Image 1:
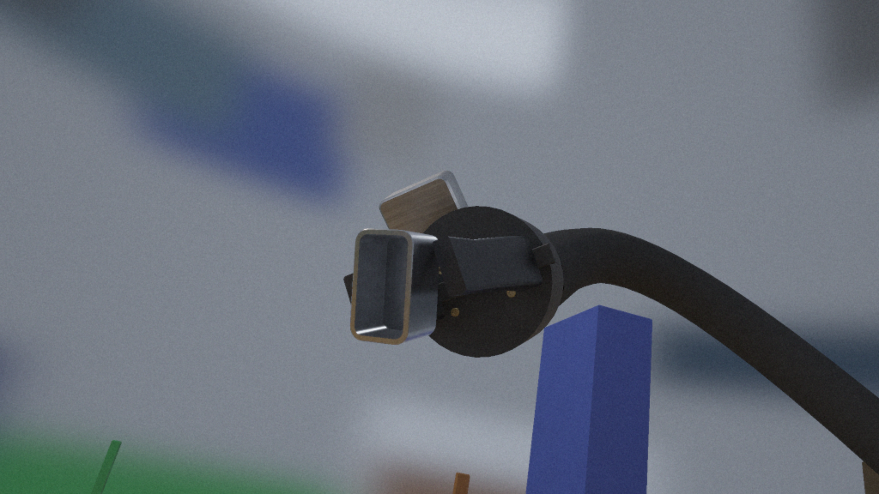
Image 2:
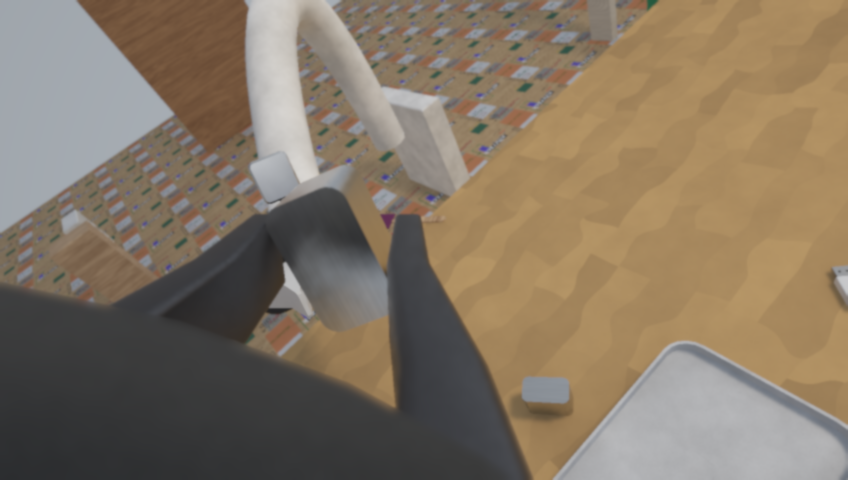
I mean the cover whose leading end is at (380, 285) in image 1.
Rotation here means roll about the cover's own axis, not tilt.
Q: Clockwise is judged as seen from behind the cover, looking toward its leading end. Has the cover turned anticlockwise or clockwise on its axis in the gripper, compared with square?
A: anticlockwise
